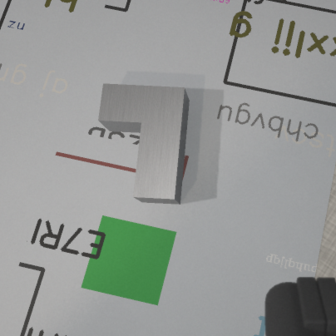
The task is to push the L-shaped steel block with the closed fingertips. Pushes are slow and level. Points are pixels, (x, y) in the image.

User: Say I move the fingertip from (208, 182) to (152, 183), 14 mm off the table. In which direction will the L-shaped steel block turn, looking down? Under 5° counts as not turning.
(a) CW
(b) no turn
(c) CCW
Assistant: a

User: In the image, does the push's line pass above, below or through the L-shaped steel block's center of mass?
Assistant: Below it

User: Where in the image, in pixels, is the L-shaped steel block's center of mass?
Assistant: (153, 135)

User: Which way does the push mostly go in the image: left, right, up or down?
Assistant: left
